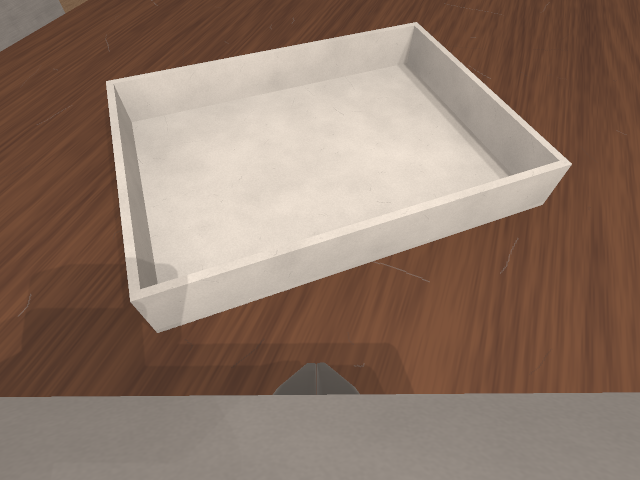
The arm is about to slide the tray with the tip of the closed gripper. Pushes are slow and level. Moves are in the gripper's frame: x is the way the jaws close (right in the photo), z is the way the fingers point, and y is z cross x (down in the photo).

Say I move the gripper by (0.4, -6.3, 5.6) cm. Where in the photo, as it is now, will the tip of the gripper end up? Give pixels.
(323, 200)

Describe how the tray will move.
It slides along with almost no turn.
